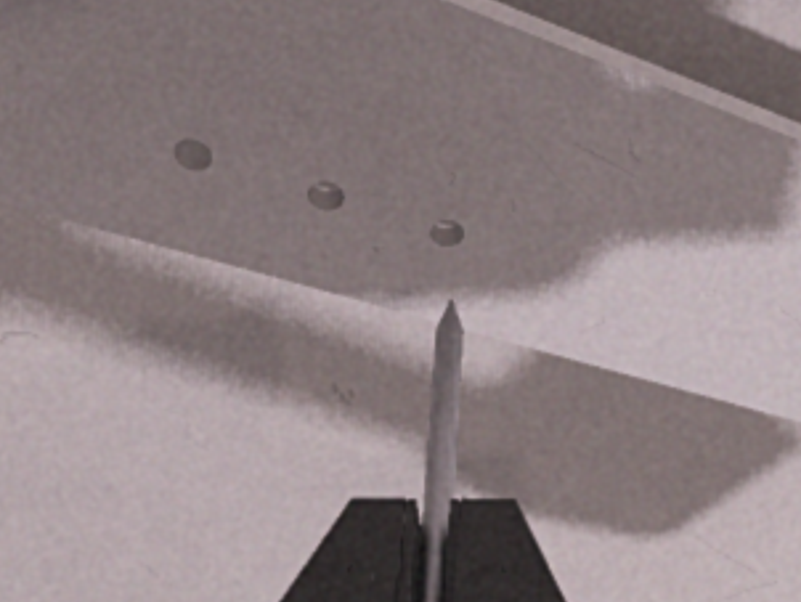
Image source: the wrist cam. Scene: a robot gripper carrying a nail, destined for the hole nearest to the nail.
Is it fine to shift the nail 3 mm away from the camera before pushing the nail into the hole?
No. That move goes the wrong way. Swing the nail's rear end 4° right, pivoting on its tip. Move the nail 3 mm towards the camera. Then guide it straight in.
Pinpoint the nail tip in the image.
(451, 300)
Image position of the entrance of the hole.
(447, 233)
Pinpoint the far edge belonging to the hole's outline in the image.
(447, 247)
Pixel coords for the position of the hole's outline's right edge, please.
(464, 233)
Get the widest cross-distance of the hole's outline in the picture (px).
34 px
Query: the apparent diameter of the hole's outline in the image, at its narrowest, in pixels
27 px
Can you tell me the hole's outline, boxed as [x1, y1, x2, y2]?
[430, 219, 464, 247]
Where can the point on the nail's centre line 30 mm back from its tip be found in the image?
(434, 571)
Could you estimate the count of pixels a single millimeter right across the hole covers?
10.5
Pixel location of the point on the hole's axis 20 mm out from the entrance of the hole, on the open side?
(451, 395)
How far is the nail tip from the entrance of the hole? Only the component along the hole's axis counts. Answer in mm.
5 mm
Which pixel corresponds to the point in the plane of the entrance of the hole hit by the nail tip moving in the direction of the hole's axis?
(450, 260)
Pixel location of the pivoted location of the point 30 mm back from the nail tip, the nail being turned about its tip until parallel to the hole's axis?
(458, 570)
